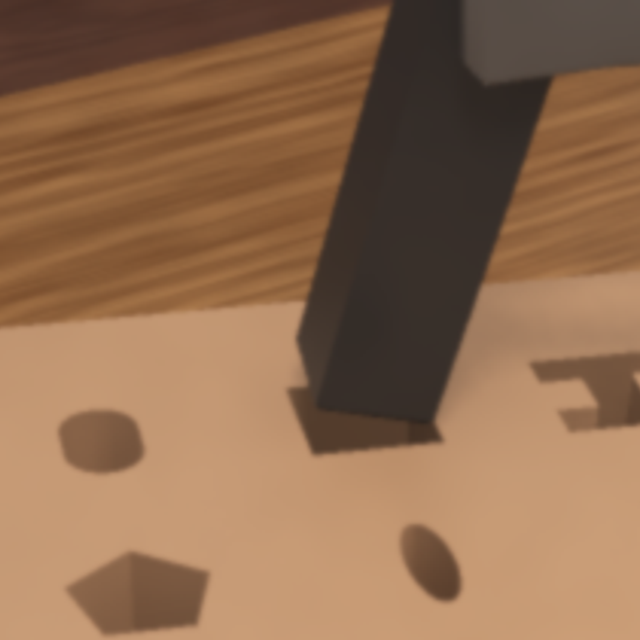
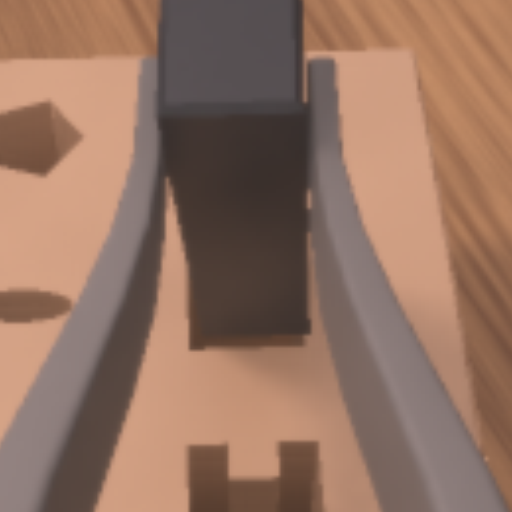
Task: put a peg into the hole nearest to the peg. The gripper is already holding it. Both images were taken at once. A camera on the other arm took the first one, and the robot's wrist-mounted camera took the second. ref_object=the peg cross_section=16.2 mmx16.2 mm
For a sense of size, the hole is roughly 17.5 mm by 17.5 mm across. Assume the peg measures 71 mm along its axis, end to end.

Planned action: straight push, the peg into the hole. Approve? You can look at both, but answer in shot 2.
Not yet. Tilt the peg's upper end 3 degrees right and 13 degrees away from the camera, pivoting on its lower end. Twist it 3 degrees counterclockwise, as seen from its upper end. Move the peg 1.7 mm left. Then slide it straight in.
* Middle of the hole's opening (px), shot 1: (363, 414)
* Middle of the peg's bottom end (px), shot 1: (361, 386)
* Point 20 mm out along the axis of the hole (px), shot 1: (368, 275)
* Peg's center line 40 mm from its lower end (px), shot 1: (452, 100)
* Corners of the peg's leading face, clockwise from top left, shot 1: (301, 351), (402, 365), (422, 423), (319, 409)
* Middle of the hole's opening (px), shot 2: (244, 300)
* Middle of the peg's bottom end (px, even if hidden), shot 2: (255, 288)
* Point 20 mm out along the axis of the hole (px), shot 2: (245, 221)
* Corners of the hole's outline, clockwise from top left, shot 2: (186, 257), (297, 253), (305, 345), (188, 349)
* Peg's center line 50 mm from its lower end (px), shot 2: (239, 136)
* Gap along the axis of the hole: 3.2 mm
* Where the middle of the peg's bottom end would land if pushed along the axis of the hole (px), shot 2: (255, 300)
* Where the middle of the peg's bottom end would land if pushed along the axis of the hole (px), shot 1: (360, 408)
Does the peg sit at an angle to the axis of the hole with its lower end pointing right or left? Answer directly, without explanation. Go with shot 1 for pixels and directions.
Left
